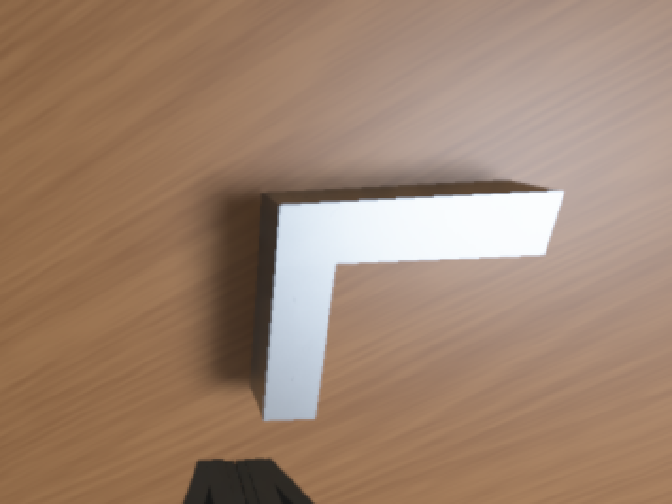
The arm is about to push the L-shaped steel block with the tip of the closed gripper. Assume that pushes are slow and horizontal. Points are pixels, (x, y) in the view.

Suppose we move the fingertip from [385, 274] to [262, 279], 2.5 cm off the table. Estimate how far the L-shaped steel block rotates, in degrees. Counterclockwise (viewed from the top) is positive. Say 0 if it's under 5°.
0
